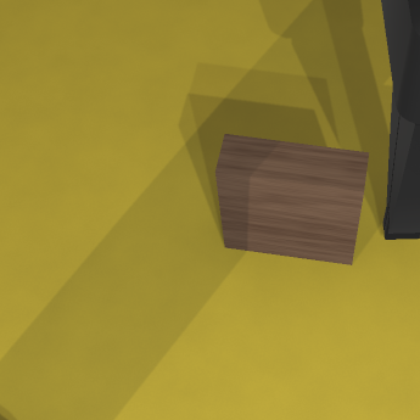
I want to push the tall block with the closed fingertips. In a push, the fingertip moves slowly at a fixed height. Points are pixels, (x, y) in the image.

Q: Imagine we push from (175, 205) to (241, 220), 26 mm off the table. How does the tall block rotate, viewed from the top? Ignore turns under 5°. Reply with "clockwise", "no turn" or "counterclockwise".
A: counterclockwise
